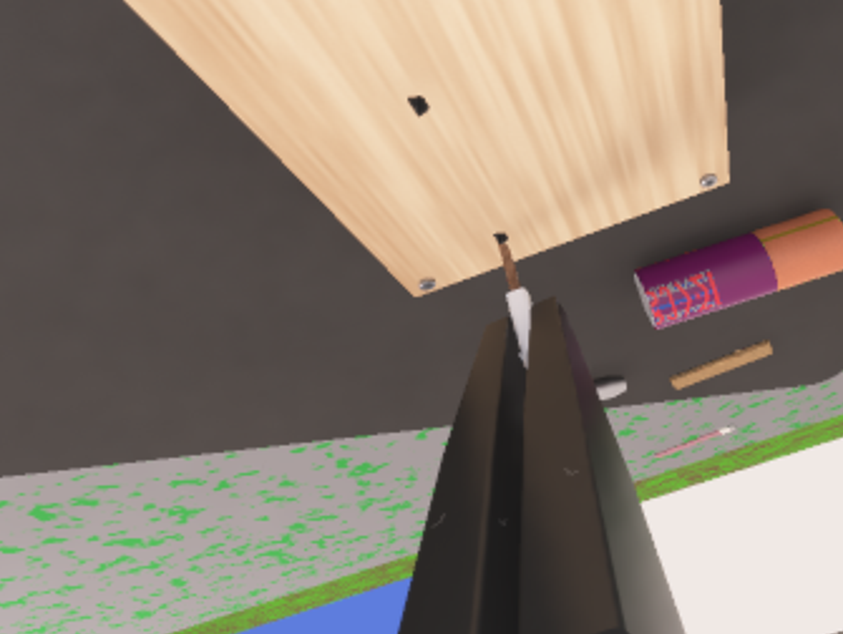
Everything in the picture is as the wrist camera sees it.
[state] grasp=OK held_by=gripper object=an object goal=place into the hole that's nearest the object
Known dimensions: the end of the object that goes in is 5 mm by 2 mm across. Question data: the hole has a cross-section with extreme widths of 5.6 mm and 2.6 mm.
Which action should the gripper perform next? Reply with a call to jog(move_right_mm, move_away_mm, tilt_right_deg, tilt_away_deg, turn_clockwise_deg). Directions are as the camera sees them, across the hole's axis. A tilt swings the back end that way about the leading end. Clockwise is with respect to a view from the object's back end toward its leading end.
jog(0.0, -0.1, 0, 0, 0)

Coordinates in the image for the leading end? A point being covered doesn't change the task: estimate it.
(504, 247)

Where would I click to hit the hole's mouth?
(501, 237)

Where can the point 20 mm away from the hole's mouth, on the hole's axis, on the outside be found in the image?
(522, 313)

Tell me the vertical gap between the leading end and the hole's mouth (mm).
2.7

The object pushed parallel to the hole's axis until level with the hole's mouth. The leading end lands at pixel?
(501, 238)

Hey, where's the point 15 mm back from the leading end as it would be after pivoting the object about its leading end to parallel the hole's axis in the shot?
(520, 304)

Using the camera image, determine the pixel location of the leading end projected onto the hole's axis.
(504, 247)
